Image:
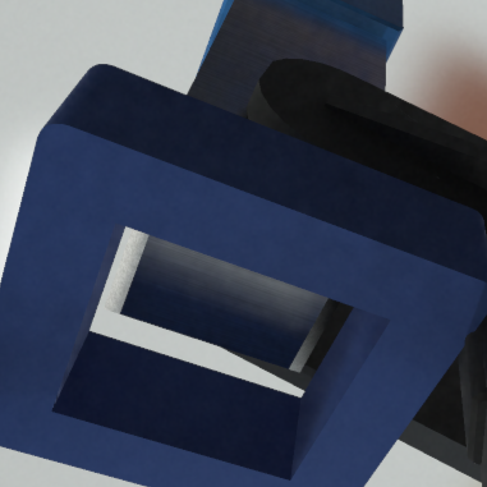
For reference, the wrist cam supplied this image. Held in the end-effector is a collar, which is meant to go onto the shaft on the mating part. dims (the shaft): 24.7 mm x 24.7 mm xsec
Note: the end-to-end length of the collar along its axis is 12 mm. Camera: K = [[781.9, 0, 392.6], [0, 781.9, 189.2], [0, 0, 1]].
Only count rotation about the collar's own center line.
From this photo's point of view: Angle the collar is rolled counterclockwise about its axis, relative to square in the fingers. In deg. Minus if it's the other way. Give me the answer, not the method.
-25
